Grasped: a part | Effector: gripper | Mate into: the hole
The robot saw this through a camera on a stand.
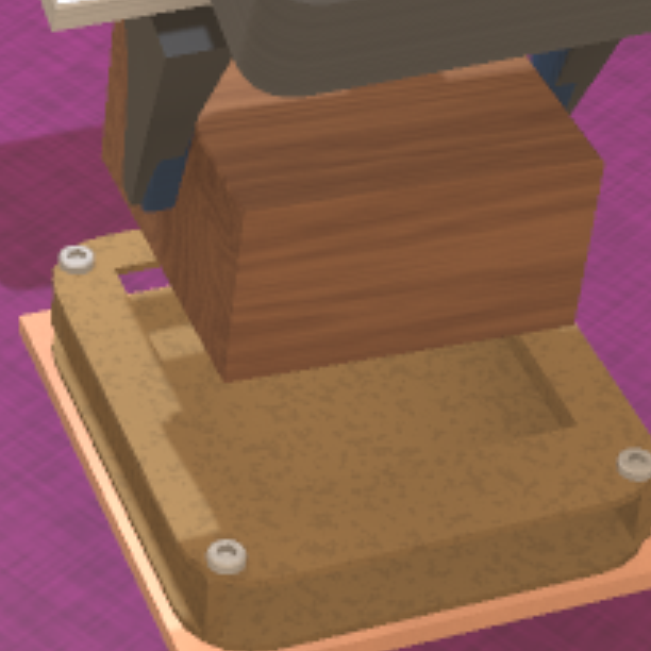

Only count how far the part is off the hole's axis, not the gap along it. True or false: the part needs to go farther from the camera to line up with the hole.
True
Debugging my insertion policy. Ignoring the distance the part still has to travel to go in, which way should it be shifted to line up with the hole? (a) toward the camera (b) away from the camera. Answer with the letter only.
b
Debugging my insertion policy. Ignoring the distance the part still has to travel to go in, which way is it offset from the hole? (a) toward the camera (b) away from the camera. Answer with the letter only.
a
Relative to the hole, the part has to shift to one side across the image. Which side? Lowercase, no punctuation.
right
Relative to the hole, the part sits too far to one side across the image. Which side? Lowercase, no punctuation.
left
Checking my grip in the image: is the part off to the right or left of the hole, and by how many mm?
Left, 2.7 mm
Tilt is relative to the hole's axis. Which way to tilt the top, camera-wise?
Toward the camera.
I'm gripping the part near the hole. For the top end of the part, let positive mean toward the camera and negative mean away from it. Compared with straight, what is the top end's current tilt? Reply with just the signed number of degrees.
-2
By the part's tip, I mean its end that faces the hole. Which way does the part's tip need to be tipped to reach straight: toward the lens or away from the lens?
Away from the lens, by 2°.
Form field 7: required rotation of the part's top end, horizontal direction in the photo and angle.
Left, 3°
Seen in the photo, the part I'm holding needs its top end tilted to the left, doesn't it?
Yes
